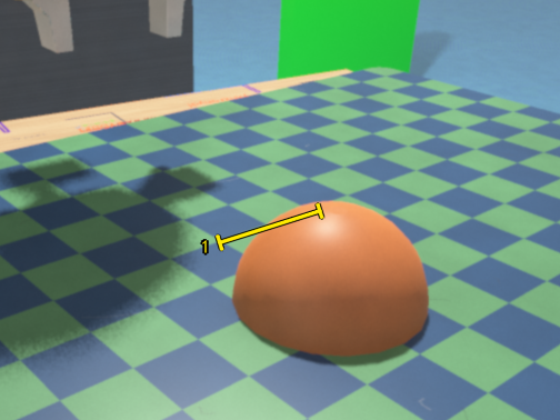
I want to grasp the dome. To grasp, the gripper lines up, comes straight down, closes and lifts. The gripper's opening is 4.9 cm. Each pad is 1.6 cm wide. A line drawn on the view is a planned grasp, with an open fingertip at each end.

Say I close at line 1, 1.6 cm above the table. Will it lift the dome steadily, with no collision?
No
